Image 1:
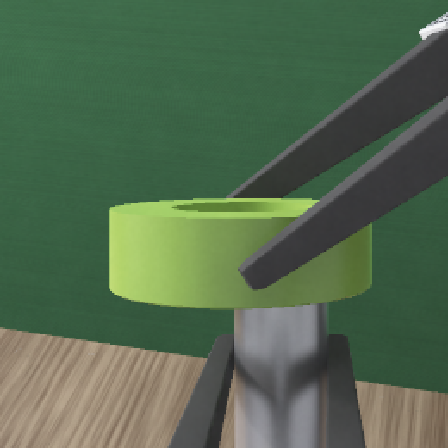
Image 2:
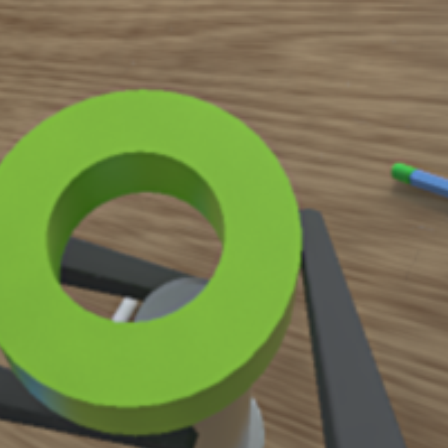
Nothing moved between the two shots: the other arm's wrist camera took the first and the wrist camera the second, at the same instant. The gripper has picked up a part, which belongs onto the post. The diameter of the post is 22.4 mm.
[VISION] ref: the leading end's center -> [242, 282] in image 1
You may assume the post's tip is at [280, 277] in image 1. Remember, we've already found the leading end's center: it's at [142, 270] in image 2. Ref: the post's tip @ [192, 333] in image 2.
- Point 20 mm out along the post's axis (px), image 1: [279, 193]
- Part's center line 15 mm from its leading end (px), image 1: [242, 215]
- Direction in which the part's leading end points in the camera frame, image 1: [0.00, 1.00, -0.02]
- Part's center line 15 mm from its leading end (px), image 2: [136, 237]
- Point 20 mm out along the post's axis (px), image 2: [188, 291]
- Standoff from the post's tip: 0.8 mm
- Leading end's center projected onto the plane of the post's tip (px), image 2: [142, 271]
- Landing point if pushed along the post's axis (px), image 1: [242, 286]
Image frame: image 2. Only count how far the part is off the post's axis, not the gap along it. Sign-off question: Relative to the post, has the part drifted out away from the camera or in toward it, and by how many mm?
Out away from the camera, 12.8 mm
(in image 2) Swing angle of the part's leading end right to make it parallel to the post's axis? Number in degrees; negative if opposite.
0
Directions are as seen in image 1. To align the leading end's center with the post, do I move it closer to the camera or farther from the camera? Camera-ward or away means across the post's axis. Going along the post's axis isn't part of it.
Farther
